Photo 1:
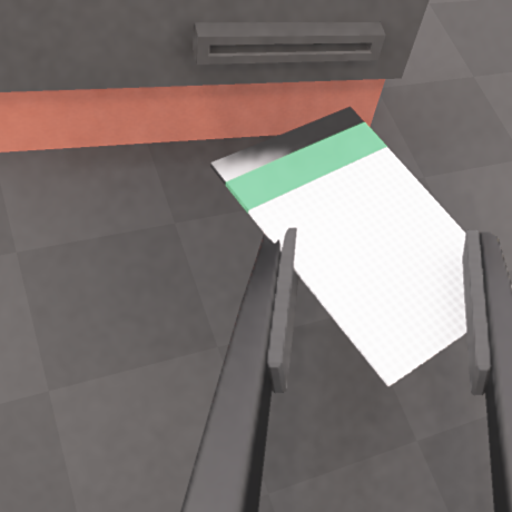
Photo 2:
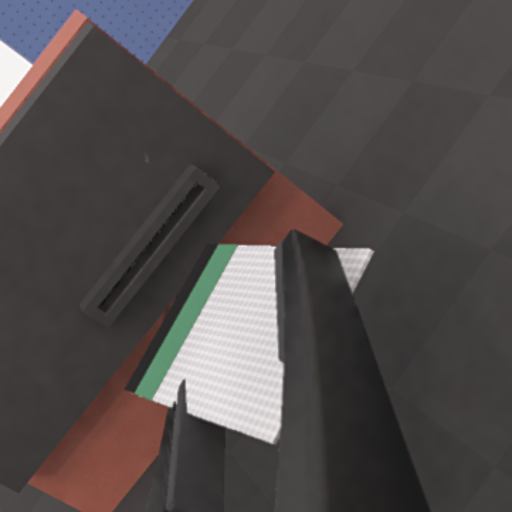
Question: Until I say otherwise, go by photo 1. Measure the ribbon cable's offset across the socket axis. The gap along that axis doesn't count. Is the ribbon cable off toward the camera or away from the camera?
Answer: away from the camera
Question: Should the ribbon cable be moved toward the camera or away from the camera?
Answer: toward the camera
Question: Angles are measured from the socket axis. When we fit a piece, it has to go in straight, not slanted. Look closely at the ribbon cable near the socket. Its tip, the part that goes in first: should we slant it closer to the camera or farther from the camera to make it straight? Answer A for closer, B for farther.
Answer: B
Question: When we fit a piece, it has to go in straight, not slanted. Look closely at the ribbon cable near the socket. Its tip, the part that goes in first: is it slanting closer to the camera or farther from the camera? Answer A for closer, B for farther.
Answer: A
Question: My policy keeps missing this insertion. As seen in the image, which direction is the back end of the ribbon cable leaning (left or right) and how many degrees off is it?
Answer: Right, 20.2 degrees
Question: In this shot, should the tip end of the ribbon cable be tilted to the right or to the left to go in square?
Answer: It should be tilted to the right.
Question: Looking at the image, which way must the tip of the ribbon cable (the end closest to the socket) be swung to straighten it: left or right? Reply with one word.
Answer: right
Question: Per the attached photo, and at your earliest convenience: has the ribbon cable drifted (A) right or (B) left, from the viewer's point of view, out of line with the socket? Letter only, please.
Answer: B
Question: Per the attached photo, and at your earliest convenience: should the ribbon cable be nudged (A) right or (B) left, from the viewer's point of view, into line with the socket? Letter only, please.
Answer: A
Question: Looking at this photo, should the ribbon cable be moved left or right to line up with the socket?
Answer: It should be moved right.
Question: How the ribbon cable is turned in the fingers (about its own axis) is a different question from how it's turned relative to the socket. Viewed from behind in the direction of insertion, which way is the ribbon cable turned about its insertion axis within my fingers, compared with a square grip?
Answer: Clockwise
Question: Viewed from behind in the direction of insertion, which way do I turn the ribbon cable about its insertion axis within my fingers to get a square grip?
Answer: Anticlockwise
